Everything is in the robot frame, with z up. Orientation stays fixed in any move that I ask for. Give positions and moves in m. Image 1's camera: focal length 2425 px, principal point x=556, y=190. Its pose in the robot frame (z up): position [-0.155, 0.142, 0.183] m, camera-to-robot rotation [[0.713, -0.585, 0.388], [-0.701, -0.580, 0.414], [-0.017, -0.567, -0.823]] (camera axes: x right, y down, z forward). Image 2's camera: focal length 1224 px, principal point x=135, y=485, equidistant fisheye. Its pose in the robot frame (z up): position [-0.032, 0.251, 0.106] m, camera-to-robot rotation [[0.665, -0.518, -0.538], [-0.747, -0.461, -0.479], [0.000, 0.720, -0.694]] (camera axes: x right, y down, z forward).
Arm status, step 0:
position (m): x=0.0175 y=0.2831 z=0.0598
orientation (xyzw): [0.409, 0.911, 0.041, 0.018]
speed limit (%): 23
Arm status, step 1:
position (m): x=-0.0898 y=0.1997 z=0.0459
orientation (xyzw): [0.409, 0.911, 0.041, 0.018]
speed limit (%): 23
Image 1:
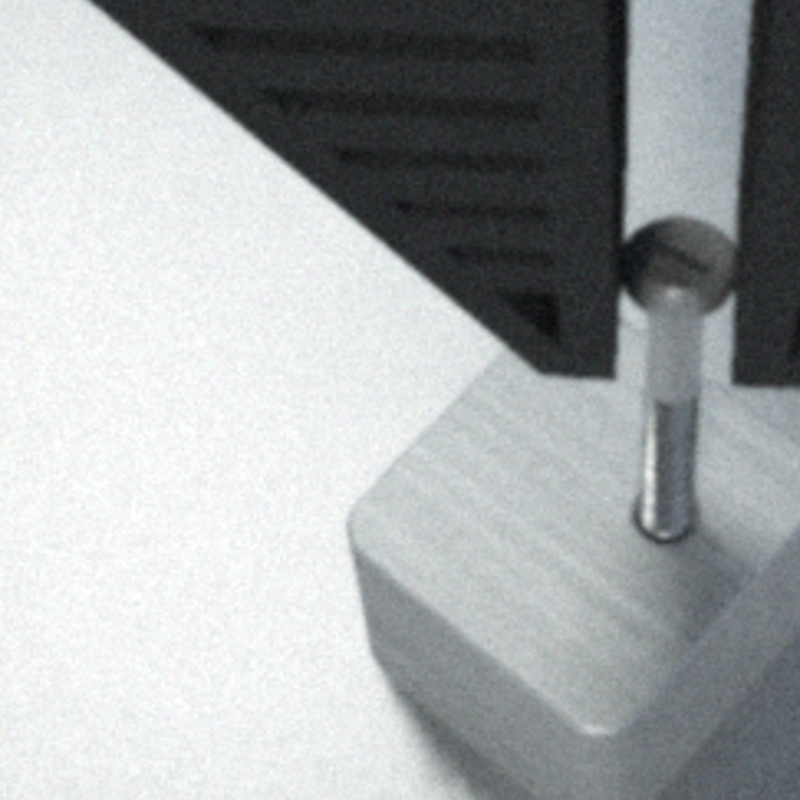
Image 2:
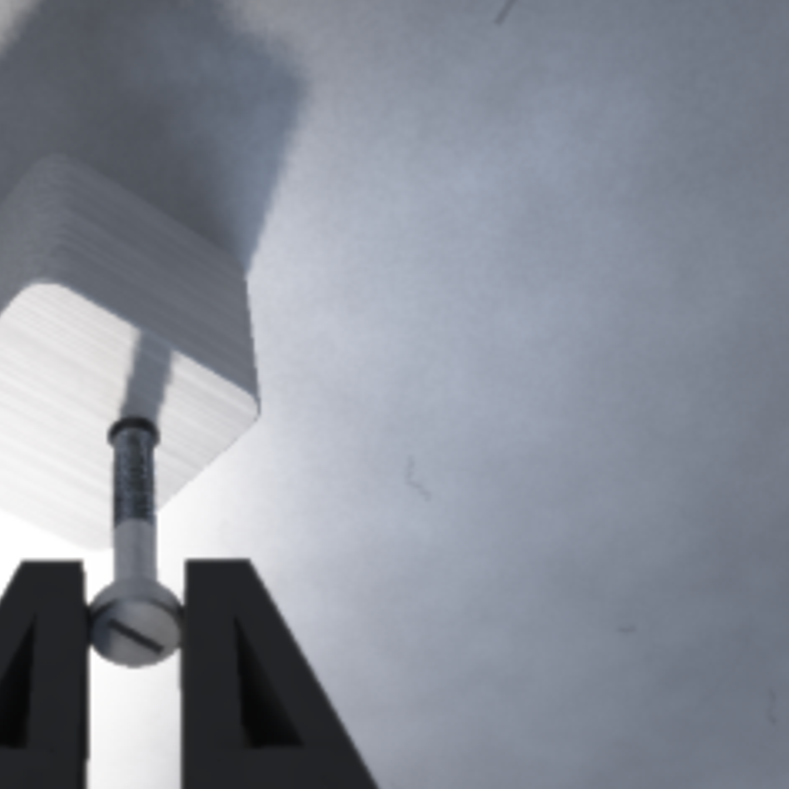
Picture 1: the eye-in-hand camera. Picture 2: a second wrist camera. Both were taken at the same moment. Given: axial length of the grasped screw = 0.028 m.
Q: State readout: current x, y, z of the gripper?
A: x=-0.0898 y=0.1997 z=0.0459
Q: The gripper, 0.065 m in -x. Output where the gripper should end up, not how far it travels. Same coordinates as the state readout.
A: x=-0.1548 y=0.1997 z=0.0459
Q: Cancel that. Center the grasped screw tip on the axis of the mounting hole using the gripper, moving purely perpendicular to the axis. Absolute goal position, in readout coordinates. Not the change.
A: x=-0.0894 y=0.2001 z=0.0459
